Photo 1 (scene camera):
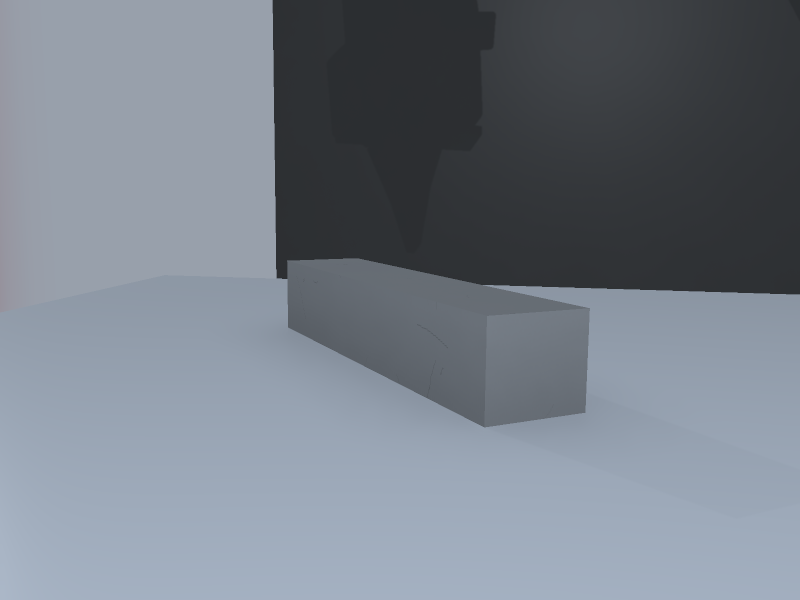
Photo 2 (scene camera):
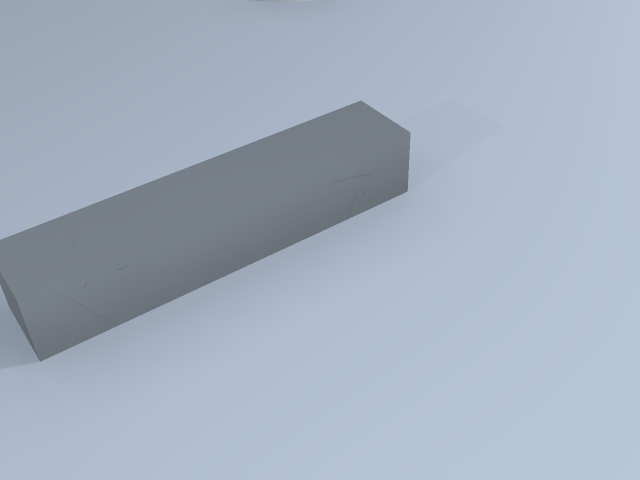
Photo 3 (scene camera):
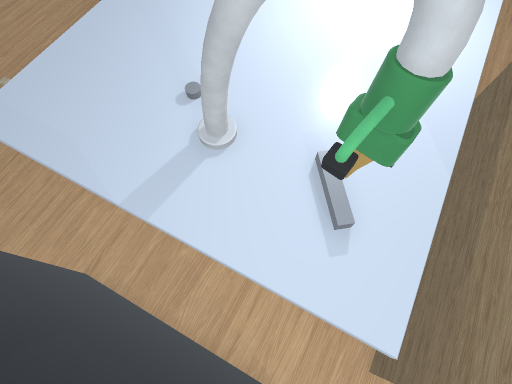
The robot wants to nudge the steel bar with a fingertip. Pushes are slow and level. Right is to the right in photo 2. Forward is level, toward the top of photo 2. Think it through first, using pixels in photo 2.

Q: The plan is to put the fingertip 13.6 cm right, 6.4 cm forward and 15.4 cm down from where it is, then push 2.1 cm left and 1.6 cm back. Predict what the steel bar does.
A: Center of mass: [219, 215]
Path: [412, 127] to [368, 147]
The line of the push goes through the center of mass.
That leaves almost no lever to turn it.
Answer: It slides along with almost no turn.
